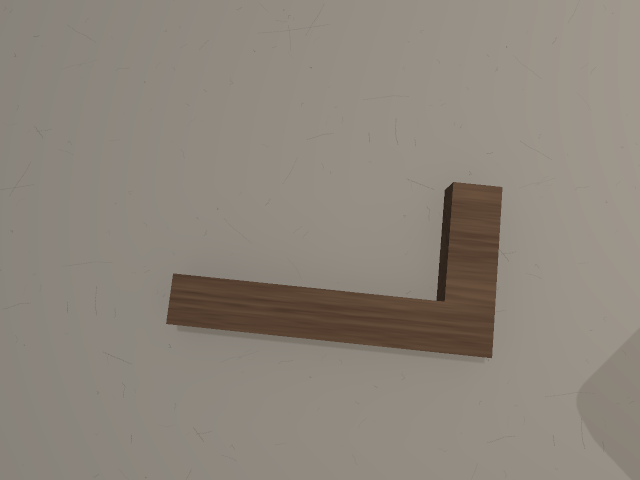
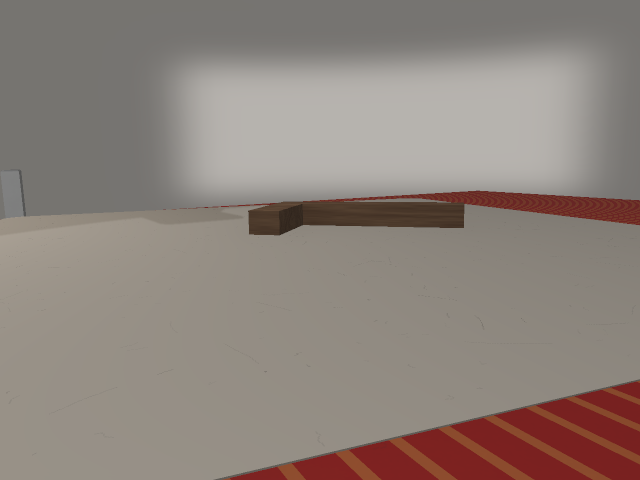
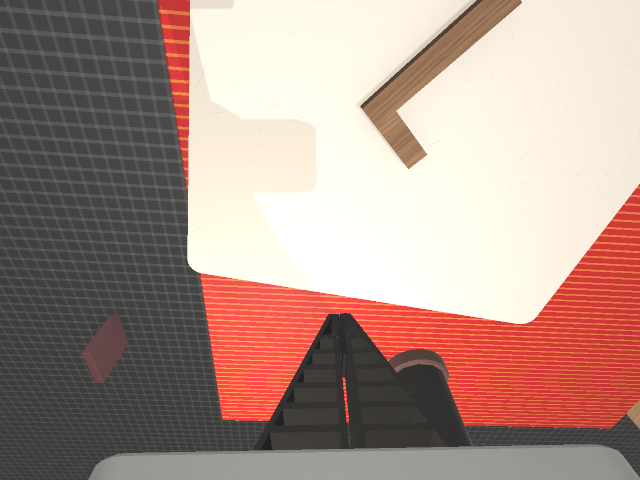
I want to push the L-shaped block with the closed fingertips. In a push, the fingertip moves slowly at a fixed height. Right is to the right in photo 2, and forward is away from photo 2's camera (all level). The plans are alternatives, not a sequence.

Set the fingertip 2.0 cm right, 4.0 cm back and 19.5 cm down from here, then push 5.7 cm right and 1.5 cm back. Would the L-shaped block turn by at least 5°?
Yes

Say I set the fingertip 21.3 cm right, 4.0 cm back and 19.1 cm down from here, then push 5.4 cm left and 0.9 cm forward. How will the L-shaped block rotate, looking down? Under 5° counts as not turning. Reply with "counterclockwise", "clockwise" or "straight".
straight

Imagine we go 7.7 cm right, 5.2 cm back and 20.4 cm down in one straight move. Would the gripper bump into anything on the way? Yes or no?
Yes

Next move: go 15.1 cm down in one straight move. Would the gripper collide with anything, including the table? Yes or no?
No

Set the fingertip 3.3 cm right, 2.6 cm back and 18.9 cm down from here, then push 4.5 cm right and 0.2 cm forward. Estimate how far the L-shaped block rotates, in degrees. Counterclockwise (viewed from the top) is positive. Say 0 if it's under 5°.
0

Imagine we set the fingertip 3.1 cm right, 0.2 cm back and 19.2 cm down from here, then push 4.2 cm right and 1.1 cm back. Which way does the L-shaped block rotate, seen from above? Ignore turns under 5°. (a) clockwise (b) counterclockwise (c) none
c
